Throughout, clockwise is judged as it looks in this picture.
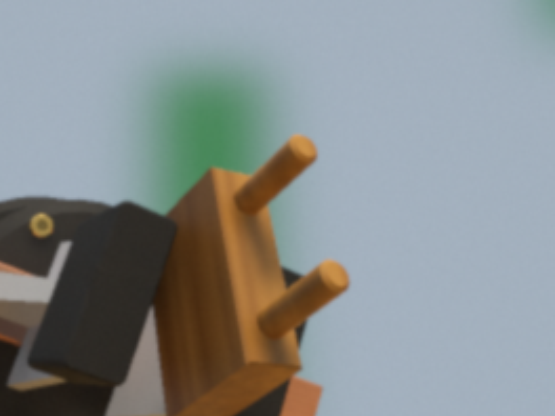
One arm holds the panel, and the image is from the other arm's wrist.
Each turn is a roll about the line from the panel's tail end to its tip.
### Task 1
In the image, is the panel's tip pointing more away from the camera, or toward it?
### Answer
Toward
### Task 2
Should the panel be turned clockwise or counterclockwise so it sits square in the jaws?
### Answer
Clockwise
